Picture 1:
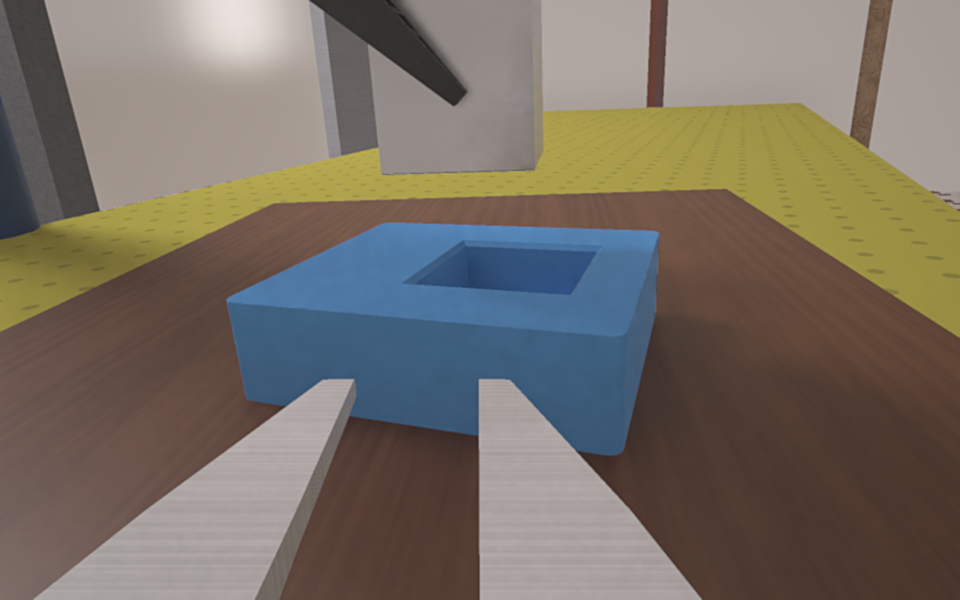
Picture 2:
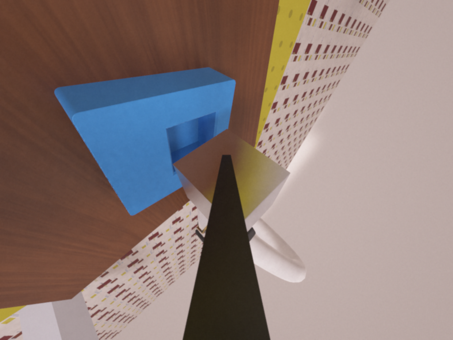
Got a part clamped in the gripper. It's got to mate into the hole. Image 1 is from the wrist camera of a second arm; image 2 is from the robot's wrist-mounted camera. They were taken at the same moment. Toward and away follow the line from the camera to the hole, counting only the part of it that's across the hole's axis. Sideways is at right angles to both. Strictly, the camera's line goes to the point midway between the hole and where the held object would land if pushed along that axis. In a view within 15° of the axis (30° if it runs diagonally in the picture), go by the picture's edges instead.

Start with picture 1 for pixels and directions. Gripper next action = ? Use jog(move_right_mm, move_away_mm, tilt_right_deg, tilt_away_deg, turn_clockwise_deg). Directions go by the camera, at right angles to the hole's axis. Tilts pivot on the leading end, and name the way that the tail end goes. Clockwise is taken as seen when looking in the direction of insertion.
jog(12.4, -11.7, 0, 0, 11)
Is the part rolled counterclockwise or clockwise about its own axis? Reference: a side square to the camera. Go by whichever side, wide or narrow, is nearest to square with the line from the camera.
clockwise
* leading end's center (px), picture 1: x=469, y=162
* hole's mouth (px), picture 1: x=509, y=263
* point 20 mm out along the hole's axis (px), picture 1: x=507, y=206
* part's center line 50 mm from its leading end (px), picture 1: x=460, y=5
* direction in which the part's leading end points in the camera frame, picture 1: [0.05, 0.94, 0.34]
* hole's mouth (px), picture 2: x=195, y=143
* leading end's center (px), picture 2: x=205, y=165
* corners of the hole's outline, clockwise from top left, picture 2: x=168, y=129, x=217, y=112, x=213, y=153, x=174, y=173
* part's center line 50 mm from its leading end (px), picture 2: x=250, y=206
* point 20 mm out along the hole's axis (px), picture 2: x=208, y=154
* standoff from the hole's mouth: 34.1 mm
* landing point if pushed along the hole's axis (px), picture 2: x=181, y=144
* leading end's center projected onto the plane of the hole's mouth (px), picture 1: x=474, y=255
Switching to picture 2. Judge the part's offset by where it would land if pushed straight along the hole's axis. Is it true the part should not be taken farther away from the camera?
No
